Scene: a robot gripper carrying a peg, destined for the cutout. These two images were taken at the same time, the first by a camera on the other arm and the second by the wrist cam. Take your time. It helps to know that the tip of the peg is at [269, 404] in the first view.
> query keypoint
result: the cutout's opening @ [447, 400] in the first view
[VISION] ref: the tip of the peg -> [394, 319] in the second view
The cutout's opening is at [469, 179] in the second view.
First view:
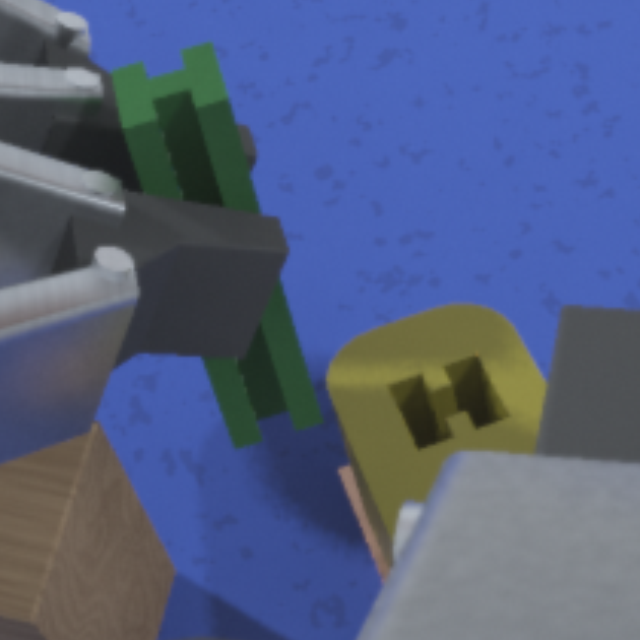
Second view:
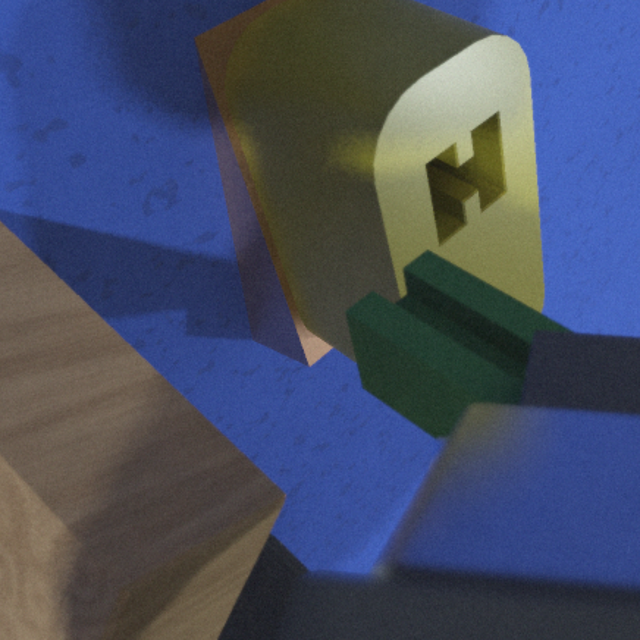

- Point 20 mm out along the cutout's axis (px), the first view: [427, 308]
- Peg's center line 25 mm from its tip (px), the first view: [230, 283]
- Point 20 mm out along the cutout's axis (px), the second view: [577, 233]
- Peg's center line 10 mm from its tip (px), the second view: [453, 356]
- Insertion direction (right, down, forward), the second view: [-0.78, -0.40, 0.48]
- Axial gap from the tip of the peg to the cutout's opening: 11.4 mm
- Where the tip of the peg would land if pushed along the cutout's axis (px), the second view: [333, 280]
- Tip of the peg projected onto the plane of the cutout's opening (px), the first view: [286, 454]
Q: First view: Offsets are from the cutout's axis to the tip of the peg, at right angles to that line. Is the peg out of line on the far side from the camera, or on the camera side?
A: On the camera side, 2.2 mm.
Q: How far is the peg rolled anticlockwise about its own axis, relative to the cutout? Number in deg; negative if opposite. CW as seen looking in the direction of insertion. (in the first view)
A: -3
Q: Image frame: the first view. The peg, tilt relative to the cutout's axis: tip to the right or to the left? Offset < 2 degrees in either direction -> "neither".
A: neither
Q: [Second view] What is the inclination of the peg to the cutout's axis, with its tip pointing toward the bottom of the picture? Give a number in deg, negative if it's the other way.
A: 0
